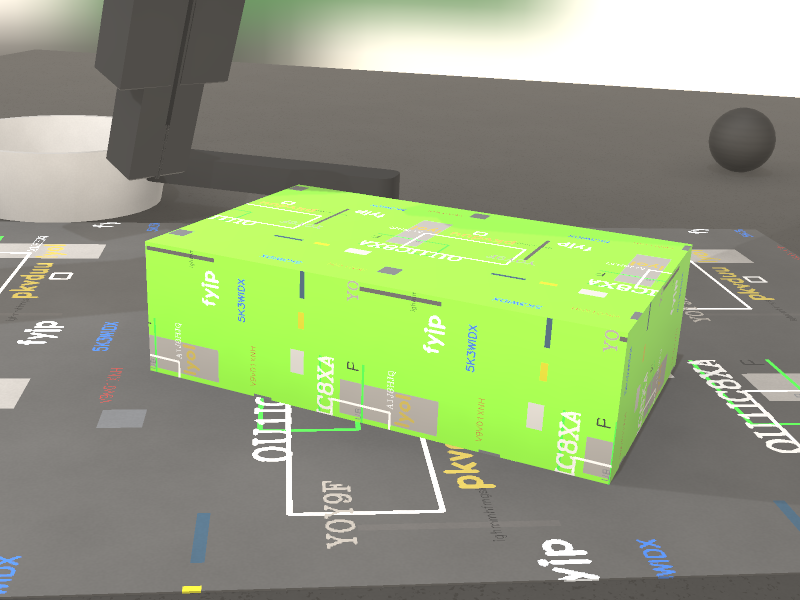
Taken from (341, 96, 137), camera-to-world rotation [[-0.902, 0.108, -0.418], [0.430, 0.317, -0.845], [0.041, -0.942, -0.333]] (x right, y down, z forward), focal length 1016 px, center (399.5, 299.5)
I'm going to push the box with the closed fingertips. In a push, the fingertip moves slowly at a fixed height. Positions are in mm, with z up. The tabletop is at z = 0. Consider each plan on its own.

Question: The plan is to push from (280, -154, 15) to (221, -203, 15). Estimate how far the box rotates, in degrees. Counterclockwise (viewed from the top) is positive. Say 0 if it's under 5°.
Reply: -15

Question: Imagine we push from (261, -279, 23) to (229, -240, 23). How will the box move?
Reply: It slides along with almost no turn.

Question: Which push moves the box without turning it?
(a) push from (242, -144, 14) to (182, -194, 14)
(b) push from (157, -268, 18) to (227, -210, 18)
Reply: (a)

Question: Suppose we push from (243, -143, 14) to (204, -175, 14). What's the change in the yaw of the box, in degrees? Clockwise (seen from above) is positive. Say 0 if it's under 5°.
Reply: 0
